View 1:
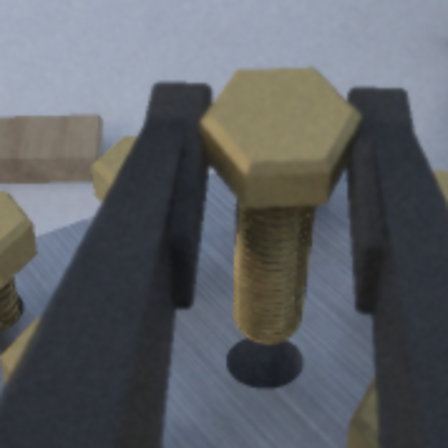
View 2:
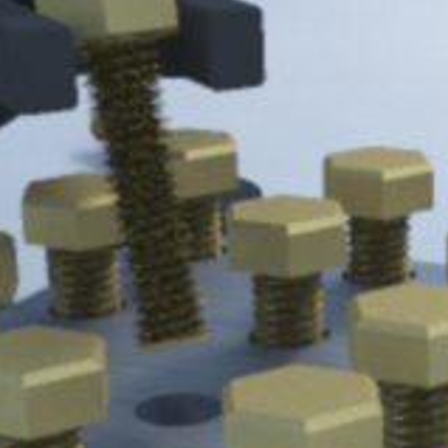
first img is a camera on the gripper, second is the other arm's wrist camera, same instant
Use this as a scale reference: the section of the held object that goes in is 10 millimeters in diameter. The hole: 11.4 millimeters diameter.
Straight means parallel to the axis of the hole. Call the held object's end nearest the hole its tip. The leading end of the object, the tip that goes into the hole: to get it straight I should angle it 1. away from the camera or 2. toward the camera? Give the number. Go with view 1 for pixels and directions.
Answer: 2
